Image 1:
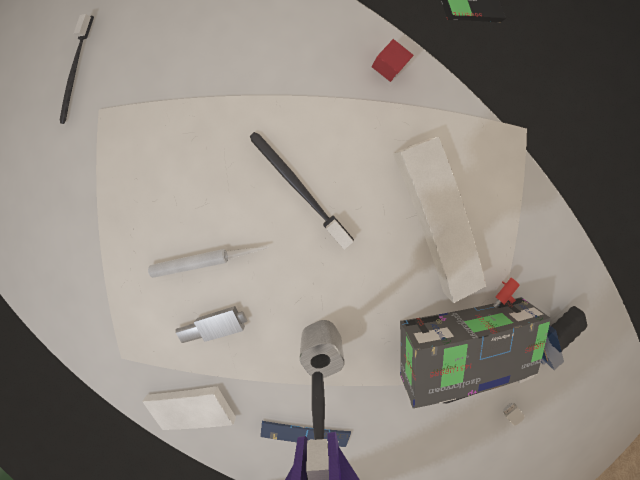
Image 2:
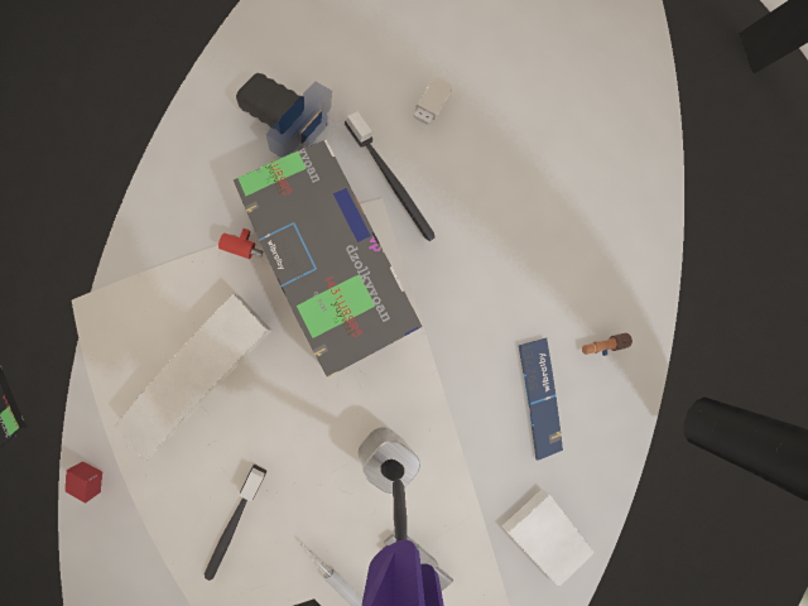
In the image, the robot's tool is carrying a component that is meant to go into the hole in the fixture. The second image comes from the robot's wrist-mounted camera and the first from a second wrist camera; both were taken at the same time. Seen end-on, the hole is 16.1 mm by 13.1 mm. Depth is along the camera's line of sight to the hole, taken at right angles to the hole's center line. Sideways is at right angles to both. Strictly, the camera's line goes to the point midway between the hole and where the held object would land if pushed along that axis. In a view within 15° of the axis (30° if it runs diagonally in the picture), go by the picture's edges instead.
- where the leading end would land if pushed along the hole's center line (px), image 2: (393, 473)

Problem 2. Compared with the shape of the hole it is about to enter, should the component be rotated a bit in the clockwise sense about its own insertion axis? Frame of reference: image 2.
No

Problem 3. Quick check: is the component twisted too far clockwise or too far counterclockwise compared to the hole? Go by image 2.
clockwise
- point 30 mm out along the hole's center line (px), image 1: (320, 385)

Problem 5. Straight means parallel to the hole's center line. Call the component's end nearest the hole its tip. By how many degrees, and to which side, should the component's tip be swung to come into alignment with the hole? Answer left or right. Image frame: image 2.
10 degrees, left

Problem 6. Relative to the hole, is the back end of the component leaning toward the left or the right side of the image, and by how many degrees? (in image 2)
Toward the left side, 10 degrees
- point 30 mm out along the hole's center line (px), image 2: (402, 487)
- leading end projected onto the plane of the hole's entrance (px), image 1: (317, 361)
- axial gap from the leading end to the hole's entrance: 16 mm
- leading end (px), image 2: (398, 482)
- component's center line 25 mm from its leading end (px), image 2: (399, 501)
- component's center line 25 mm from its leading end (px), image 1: (317, 390)
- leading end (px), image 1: (317, 373)
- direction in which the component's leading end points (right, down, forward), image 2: [-0.03, 0.03, 1.00]
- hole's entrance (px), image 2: (392, 470)
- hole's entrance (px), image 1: (320, 361)

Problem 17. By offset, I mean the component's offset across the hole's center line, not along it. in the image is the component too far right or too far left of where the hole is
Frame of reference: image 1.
too far left

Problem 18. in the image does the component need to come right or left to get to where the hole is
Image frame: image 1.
right
